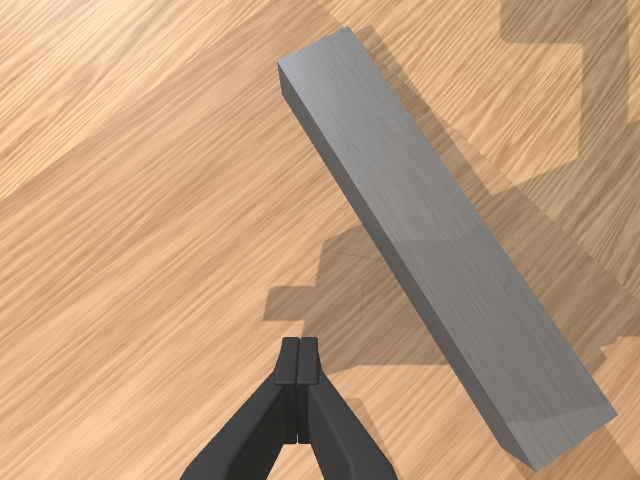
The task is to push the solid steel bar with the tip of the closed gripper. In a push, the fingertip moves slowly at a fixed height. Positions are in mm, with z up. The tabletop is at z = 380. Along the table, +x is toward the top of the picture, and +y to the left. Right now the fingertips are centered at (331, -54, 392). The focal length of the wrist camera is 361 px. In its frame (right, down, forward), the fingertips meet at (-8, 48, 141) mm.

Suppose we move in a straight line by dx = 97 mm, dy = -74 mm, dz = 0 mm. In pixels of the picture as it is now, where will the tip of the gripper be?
(467, 136)

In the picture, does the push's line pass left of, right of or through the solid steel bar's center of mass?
Left of it

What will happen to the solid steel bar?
It slides, and turns clockwise by about 25° (seen from above).
